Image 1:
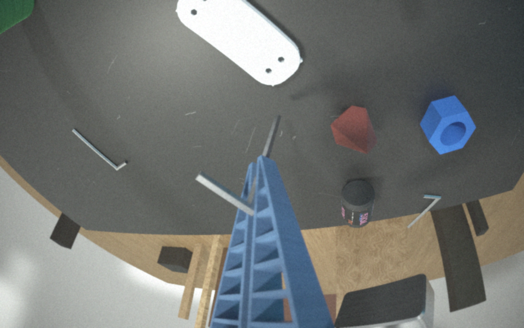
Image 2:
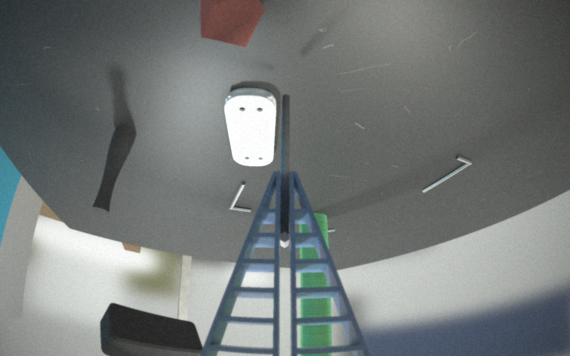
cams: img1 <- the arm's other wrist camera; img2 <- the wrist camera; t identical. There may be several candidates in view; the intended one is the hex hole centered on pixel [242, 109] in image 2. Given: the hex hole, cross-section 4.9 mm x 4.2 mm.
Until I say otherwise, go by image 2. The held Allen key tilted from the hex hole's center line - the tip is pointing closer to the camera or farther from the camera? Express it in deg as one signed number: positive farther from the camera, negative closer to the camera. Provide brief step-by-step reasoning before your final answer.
If it were straight, the held Allen key would be seen about 44° from end-on
It's seen about 51° from end-on
Its rear end leans 51 - 44 = 7° farther from the camera, so its tip points closer to the camera
=> -7
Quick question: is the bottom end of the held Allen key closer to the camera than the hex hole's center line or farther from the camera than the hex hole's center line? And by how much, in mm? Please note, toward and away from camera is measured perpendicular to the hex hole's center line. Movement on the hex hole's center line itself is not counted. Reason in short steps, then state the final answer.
Image 2: tip at (285, 96), hex hole at (242, 109)
Image 1: tip at (278, 116), hex hole at (281, 59)
Let g be the gap along the axis, d the offset away from image 2's camera, and s the offset to the right in image 2
s ≈ 24.8 mm
In image 2 it looks -10.3 mm out along the axis: 0.73 g + 0.68 d - 0.07 s = -10.3
In image 1 it looks 36.8 mm out along the axis: 0.39 g - 0.6 d + 0.69 s = 36.8
Solving: g = 11.7 mm, d = -25.2 mm
=> Closer, 25.2 mm
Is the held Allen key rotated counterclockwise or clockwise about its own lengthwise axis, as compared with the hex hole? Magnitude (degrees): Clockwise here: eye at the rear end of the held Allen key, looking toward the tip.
Hard to tell from this view: somewhere between 11° clockwise and 22° counterclockwise. A closer look or another angle would help.
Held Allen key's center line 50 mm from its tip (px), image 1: (261, 170)
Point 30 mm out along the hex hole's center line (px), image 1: (278, 82)
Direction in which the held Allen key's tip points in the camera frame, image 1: [0.21, -0.67, 0.71]
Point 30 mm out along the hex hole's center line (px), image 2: (237, 147)
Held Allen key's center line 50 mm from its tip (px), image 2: (285, 184)
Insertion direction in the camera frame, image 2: [0.00, -0.88, 0.47]
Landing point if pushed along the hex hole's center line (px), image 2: (285, 82)
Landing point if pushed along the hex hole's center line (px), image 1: (279, 106)
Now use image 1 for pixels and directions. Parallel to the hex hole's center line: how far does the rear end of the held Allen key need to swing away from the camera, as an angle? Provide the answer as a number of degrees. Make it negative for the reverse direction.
5
